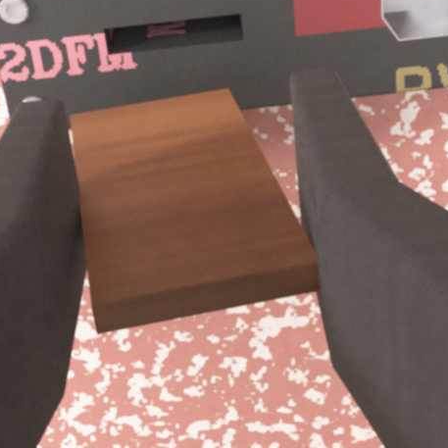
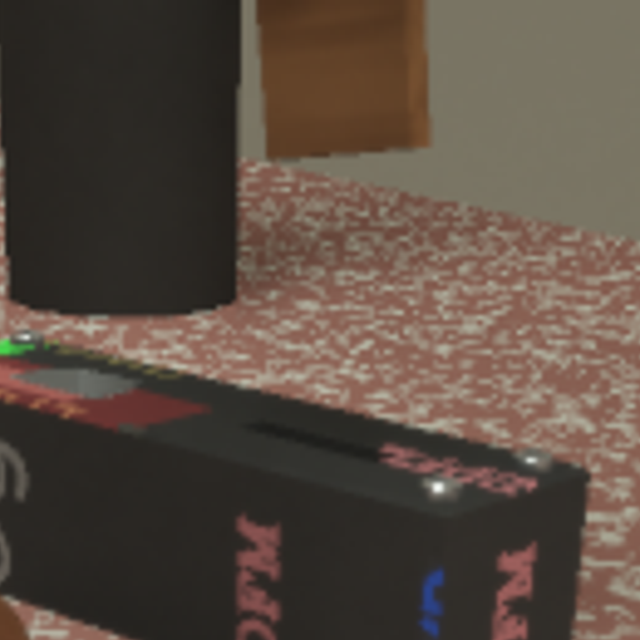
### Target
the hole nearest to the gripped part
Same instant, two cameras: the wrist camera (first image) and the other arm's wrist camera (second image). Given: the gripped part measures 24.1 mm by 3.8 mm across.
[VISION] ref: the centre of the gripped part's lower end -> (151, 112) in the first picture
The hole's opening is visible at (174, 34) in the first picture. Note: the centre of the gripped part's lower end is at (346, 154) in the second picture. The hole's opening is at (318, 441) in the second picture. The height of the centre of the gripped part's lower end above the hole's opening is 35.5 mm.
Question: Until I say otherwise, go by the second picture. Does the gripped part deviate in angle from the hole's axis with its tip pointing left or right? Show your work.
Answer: Tip at (346, 154)
10 mm back along its center line: (341, 64)
If it were straight, that would be at (350, 64)
The difference has a component of 8.6 px left
At about 8.08 px/mm, that's 8.6 / 8.08 = 1.1 mm
Its tail end leans asin(1.1 / 10) = 6° that way, so its tip points right
=> right

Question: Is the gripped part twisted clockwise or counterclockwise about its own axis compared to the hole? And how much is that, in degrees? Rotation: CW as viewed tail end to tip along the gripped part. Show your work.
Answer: Across its tip, its midline runs from (277, 160) to (421, 148)
Matched to the hole, that would run from (277, 160) to (421, 148)
So it's rolled about 0°
=> 0 degrees

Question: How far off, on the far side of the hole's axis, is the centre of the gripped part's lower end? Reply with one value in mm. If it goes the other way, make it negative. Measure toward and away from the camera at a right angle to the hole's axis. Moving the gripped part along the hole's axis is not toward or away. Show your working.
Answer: The second picture: tip at (346, 154), hole at (318, 441)
The first picture: tip at (151, 112), hole at (174, 34)
Let g be the gap along the axis, d the offset away from the second picture's camera, and s the offset to the right in the second picture
s ≈ 2.4 mm
In the second picture it looks 34.1 mm out along the axis: 0.97 g + 0.24 d = 34.1
In the first picture it looks -2.9 mm across the axis (right is positive): 0.77 d - 0.64 s = -2.9
Solving: g = 35.6 mm, d = -1.8 mm
=> -1.8

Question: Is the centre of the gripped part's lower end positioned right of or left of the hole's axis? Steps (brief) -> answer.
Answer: Tip at (346, 154), hole at (318, 441)
Gap along the axis ≈ 35.5 mm
Pushed straight in, it lands at (335, 445)
Its miss has a component of 17.7 px right
Scale that way ≈ 7.32 px/mm
Offset = 17.7 / 7.32 = 2.4 mm
=> right

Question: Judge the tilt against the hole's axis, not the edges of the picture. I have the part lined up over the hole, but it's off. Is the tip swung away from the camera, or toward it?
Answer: Toward the camera.

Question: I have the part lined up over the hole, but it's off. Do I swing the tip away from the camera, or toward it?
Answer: Away from the camera.
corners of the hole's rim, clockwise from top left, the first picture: (103, 28), (241, 13), (244, 39), (107, 55)
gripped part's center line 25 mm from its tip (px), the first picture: (174, 187)
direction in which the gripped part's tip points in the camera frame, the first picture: [-0.18, -0.42, 0.89]
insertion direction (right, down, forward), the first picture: [-0.03, -0.43, 0.90]
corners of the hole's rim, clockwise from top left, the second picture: (237, 427), (262, 421), (401, 455), (376, 462)
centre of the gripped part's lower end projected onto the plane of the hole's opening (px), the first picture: (158, 37)

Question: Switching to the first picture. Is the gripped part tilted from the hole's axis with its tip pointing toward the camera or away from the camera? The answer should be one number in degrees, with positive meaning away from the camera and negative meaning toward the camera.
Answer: 1
